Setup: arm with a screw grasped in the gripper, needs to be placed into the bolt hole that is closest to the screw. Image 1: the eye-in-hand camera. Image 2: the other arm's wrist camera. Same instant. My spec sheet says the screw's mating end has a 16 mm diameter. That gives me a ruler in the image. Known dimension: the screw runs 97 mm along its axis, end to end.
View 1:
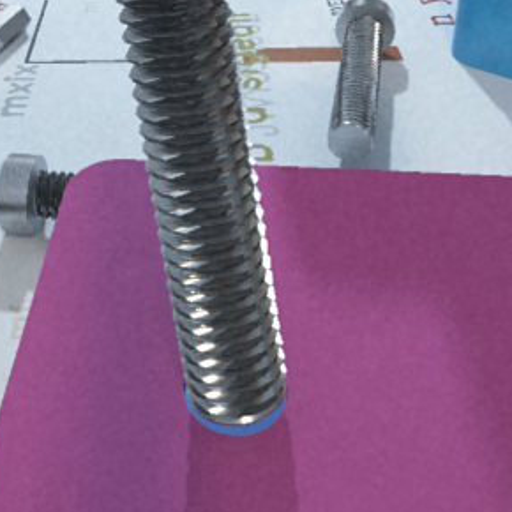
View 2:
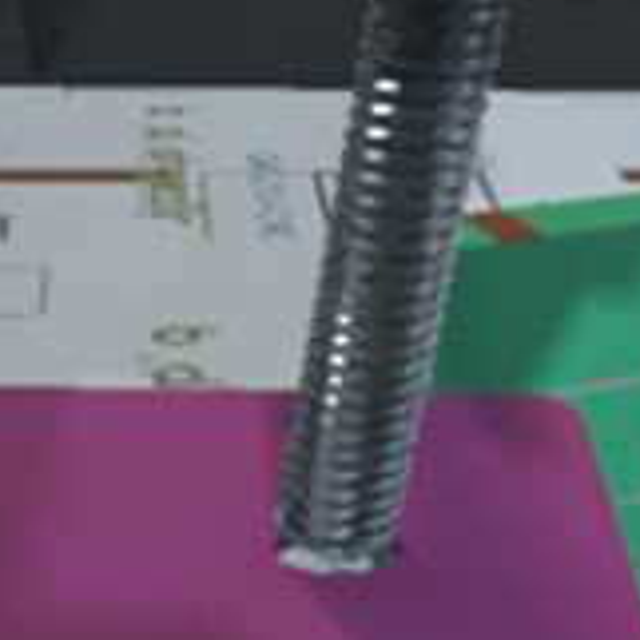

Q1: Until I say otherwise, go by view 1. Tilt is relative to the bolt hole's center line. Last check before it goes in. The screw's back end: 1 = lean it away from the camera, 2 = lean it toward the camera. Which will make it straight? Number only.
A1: 2
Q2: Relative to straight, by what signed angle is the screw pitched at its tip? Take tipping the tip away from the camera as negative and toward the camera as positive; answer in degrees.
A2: +13°
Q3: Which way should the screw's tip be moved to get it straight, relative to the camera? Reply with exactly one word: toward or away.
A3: away
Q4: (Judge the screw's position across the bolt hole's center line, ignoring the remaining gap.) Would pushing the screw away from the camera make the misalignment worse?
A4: No
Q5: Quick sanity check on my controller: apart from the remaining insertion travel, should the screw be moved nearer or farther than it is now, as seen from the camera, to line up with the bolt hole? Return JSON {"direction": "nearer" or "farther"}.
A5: {"direction": "farther"}
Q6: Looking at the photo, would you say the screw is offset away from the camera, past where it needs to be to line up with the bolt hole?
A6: No
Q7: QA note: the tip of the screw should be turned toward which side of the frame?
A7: Left
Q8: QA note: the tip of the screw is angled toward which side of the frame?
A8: Right
